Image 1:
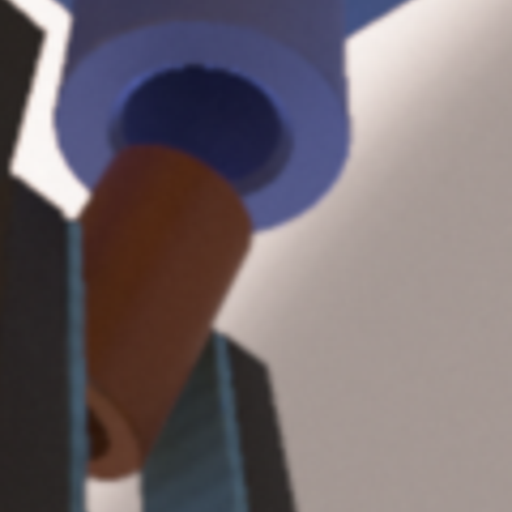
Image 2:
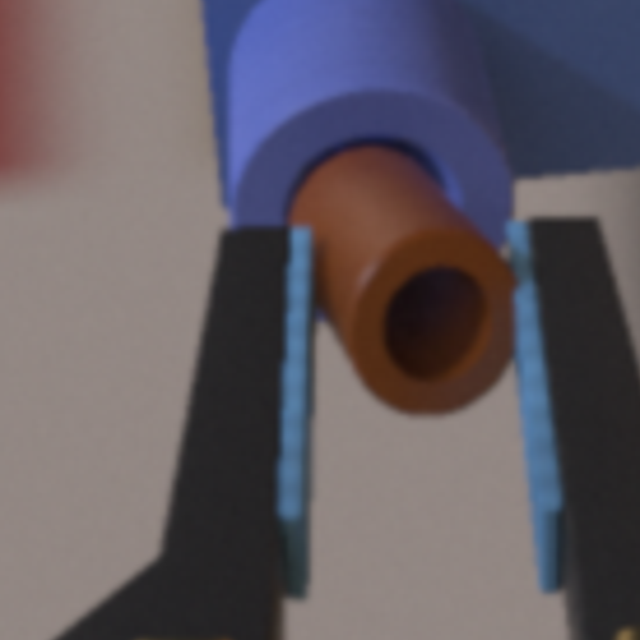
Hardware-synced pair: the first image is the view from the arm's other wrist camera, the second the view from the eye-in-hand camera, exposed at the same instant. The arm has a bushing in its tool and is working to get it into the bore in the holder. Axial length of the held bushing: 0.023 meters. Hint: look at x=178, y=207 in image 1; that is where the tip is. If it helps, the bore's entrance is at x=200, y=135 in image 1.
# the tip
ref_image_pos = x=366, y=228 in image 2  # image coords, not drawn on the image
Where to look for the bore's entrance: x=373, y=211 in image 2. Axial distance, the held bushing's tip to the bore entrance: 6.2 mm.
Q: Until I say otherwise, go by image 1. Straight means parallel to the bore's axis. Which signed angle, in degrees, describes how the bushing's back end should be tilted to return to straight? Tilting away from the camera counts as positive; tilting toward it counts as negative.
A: -5°

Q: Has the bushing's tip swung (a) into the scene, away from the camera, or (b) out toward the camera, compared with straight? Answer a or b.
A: b

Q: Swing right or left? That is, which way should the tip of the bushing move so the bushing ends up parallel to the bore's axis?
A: left

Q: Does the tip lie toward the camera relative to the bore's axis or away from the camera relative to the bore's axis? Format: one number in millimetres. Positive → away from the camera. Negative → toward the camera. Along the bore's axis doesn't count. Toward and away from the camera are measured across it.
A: 2.8

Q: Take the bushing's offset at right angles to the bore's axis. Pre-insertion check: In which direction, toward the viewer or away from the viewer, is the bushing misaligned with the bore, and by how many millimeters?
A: Away from the viewer, 2.8 mm
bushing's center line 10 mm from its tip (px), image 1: x=129, y=294
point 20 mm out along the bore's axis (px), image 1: x=187, y=315
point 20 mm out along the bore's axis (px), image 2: x=392, y=364
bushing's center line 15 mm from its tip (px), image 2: x=411, y=288
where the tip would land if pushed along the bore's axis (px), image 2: x=361, y=186
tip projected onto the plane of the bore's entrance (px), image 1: x=182, y=156

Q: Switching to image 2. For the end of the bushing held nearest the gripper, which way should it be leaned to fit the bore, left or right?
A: left

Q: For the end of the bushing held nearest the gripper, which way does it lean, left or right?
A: right
